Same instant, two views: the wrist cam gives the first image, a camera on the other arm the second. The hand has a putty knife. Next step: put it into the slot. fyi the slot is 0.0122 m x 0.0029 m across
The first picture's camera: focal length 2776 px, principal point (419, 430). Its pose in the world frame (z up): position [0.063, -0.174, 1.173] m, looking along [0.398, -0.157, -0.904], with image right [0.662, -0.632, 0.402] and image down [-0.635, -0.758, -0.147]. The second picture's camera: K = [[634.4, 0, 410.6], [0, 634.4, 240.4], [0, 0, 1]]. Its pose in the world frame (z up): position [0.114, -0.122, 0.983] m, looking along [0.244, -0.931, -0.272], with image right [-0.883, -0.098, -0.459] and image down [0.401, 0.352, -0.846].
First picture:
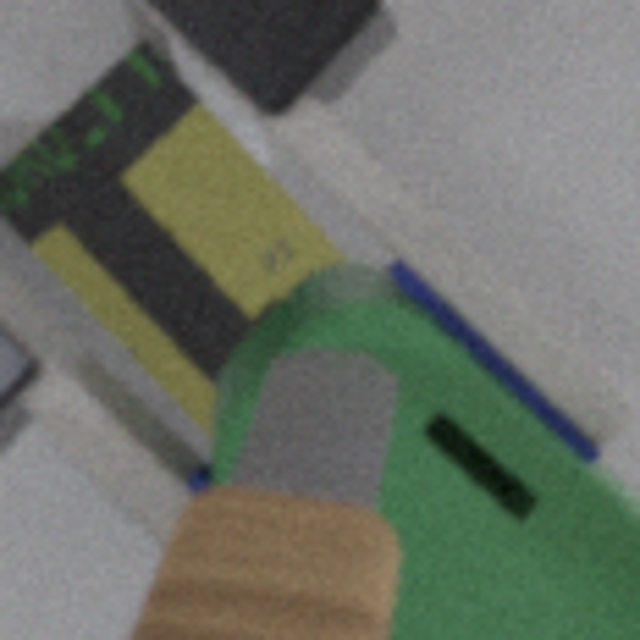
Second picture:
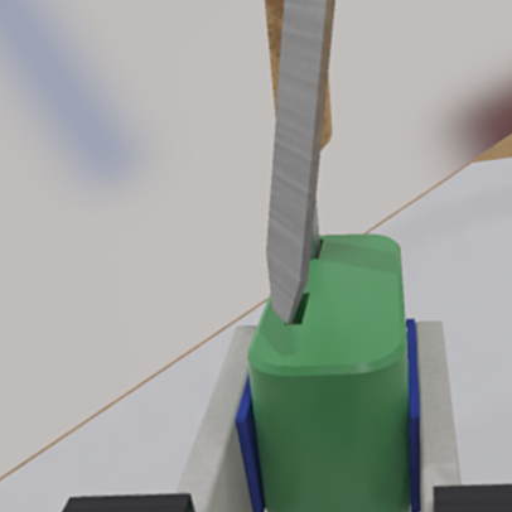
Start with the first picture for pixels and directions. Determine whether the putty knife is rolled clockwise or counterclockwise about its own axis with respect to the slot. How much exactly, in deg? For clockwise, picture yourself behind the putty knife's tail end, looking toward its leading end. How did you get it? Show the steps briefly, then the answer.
Across its leading end, its midline runs from (313, 349) to (368, 357)
Matched to the slot, that would run from (320, 334) to (361, 371)
So it's rolled about 35° counterclockwise
Answer: counterclockwise, 35°

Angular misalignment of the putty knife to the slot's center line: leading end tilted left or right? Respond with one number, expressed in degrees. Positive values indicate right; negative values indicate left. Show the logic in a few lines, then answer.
Leading end at (341, 353)
50 mm back along its center line: (292, 534)
If it were straight, that would be at (368, 443)
The difference has a component of 76.3 px left
At about 14.69 px/mm, that's 76.3 / 14.69 = 5.2 mm
Its tail end leans asin(5.2 / 50) = 6° that way, so its leading end points right
Answer: 6

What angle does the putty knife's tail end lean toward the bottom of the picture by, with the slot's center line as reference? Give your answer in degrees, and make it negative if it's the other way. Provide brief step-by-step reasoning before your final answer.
Leading end at (341, 353)
50 mm back along its center line: (292, 534)
If it were straight, that would be at (368, 443)
The difference has a component of 91.4 px toward the bottom of the picture
At about 14.48 px/mm, that's 91.4 / 14.48 = 6.3 mm
Its tail end leans asin(6.3 / 50) = 7° that way, so its leading end points toward the top of the picture
Answer: 7

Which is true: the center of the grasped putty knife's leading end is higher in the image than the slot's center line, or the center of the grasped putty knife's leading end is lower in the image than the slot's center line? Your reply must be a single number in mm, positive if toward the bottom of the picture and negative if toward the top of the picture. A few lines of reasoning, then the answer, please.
Leading end at (341, 353), slot at (480, 466)
Gap along the axis ≈ 7.1 mm
Pushed straight in, it lands at (338, 343)
Its miss has a component of 124.9 px toward the top of the picture
Scale that way ≈ 11.18 px/mm
Offset = 124.9 / 11.18 = 11.2 mm
Answer: -11.2

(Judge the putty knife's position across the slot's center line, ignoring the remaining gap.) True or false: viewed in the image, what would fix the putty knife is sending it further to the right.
True

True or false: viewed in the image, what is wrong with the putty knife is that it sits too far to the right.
False
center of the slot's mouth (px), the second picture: (297, 308)
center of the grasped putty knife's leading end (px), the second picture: (281, 316)
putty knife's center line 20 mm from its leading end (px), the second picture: (293, 183)
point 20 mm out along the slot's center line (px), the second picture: (287, 197)
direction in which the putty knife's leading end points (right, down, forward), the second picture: [-0.14, 0.93, 0.33]
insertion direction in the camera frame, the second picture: [0.02, 0.94, 0.35]
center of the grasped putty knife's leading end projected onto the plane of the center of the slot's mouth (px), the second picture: (286, 358)
